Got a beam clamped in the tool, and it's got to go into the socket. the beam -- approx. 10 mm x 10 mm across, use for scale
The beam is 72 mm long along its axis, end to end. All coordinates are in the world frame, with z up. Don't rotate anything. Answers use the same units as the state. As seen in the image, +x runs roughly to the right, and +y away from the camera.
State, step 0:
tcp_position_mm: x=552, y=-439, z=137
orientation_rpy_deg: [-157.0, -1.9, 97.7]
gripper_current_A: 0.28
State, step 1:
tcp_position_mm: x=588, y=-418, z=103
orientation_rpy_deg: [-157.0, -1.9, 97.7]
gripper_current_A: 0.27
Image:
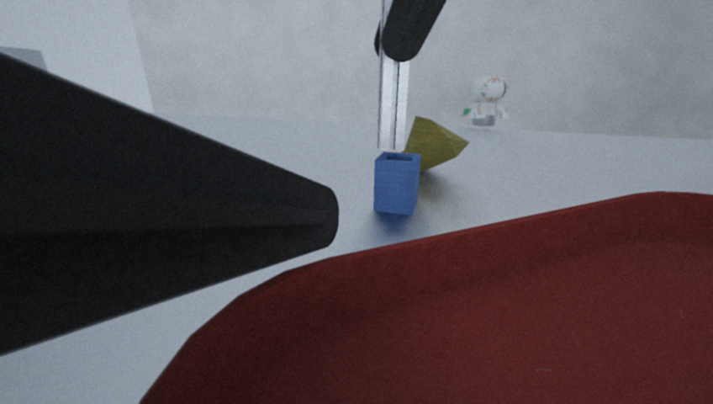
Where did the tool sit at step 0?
x=552, y=-439, z=137
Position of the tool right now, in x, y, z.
x=588, y=-418, z=103
